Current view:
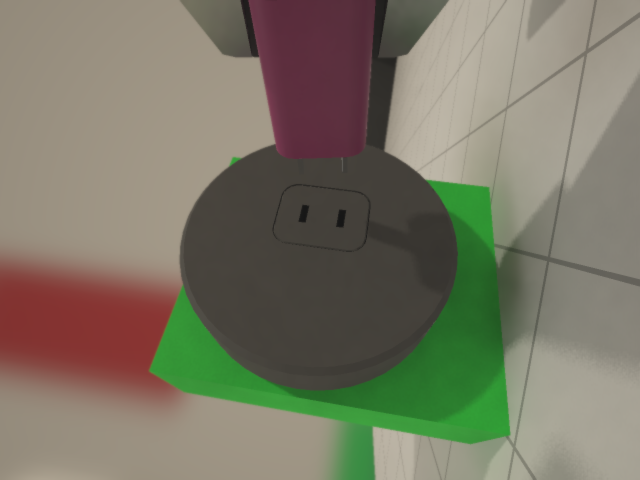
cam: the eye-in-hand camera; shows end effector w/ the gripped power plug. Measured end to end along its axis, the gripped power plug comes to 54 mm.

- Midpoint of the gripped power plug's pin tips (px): (323, 166)
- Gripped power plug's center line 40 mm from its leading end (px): (315, 32)
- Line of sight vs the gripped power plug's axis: 45°
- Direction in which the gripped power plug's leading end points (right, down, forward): [0.05, 0.55, 0.83]
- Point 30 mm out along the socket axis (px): (321, 151)

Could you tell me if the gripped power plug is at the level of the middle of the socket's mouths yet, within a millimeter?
No
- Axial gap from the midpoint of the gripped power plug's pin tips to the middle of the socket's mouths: 19.2 mm
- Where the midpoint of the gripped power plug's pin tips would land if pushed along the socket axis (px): (323, 205)

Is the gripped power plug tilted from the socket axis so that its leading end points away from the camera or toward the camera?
Toward

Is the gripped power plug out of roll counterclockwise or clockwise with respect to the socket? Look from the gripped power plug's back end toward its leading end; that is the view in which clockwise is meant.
Counterclockwise

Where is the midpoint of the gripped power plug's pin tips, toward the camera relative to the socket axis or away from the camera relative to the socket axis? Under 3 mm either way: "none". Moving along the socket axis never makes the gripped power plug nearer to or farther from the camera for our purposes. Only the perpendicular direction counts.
Away

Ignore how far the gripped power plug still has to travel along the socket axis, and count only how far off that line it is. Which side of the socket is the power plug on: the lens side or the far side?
the far side

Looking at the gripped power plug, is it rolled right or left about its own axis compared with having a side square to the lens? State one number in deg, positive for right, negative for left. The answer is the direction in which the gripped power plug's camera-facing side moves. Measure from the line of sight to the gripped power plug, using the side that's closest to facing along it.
-2

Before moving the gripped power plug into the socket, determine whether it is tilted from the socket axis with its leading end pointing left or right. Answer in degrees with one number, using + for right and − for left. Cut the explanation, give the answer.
2

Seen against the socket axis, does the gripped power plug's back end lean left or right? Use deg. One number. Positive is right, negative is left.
-2
